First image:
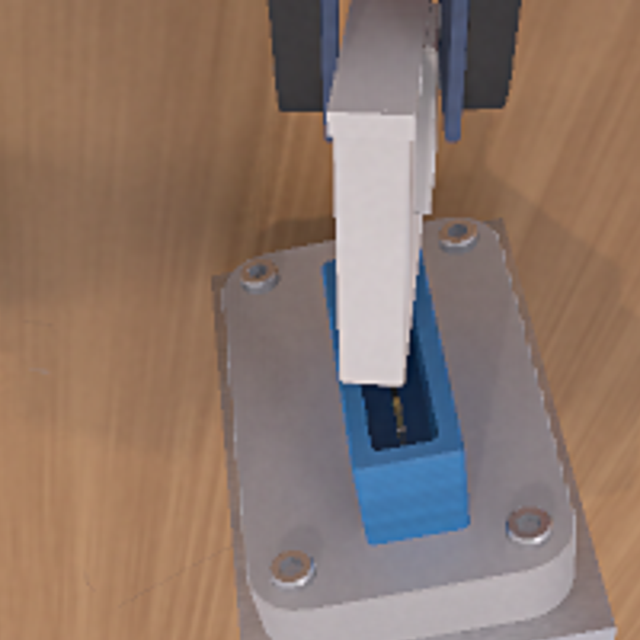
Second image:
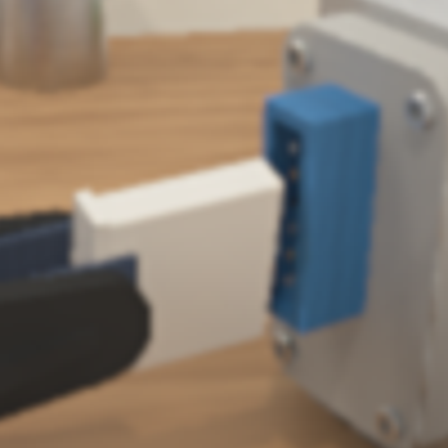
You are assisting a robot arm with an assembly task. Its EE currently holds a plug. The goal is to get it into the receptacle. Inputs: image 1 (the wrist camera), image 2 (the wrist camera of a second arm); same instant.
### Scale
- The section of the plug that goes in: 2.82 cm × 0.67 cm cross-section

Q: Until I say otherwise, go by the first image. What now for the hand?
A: Swing the plug's back end 8 deg to the left and 4 deg nearer to the camera, pivoting on its leading end. Turn it 12 deg anticlockwise, as seen from its back end. Move the plug 4.5 mm nearer to the camera. Then slide it straight in.
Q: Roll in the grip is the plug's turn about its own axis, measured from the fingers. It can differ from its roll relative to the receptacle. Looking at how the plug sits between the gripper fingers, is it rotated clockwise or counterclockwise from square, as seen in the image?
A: Clockwise
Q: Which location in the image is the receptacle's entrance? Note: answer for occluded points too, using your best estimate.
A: (387, 349)
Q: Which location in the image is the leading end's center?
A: (383, 300)
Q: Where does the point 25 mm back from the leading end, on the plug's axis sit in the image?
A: (386, 57)
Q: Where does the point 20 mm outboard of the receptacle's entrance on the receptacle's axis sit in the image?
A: (363, 183)
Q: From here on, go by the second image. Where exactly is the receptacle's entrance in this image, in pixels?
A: (282, 218)
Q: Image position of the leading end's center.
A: (263, 250)
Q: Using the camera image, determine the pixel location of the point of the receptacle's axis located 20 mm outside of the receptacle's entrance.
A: (164, 250)
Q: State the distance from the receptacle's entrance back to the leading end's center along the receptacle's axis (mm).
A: 2.9 mm
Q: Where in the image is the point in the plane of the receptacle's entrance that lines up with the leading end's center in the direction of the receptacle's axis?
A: (279, 245)
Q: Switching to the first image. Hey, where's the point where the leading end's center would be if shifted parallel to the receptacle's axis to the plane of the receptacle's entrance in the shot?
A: (386, 321)
